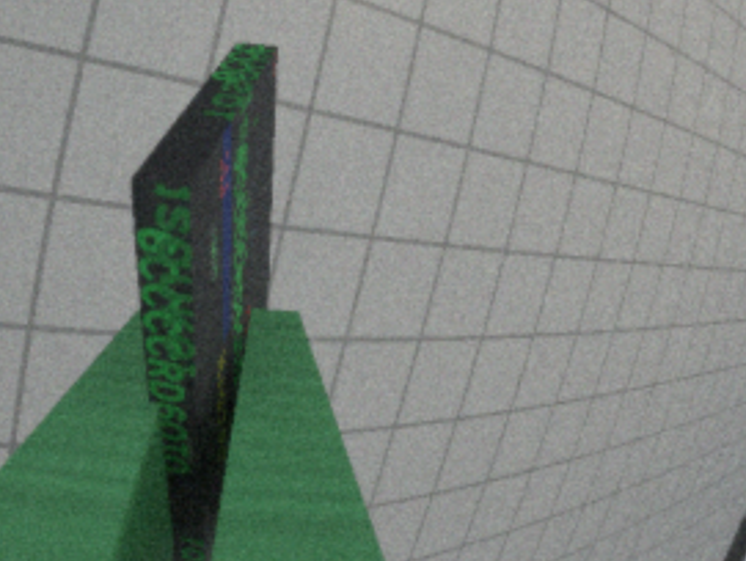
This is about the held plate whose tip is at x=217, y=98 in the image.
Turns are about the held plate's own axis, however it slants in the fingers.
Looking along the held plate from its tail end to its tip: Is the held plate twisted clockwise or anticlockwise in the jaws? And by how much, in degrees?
anticlockwise, 9.3°
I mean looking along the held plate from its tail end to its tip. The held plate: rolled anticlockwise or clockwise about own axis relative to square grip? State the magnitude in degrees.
anticlockwise, 9.3°
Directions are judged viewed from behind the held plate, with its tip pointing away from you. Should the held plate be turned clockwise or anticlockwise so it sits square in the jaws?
clockwise
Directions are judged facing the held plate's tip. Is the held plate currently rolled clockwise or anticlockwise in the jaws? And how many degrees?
clockwise, 9.3°
